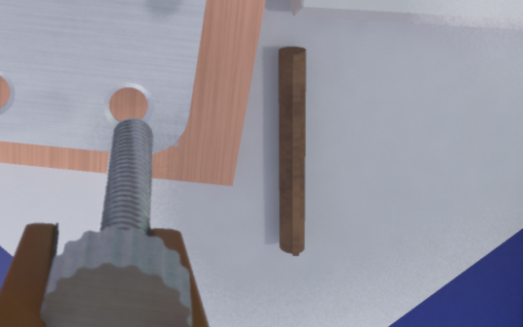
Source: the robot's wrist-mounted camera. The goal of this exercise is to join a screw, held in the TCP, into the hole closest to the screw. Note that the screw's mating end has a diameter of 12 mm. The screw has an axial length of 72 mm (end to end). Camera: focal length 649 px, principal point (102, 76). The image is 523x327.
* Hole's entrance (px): (128, 106)
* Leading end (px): (132, 134)
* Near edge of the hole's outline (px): (127, 88)
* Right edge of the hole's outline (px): (148, 105)
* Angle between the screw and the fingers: 15.3°
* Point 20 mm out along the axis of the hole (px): (129, 129)
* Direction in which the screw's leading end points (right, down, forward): [0.09, -0.41, 0.91]
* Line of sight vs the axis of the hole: 19.9°
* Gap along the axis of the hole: 0.024 m
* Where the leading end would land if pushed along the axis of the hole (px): (131, 106)

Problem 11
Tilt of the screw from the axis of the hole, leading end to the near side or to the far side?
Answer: Near side

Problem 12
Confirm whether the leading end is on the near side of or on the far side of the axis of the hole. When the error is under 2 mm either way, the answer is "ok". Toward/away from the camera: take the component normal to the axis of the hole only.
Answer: ok
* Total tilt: 8.1°
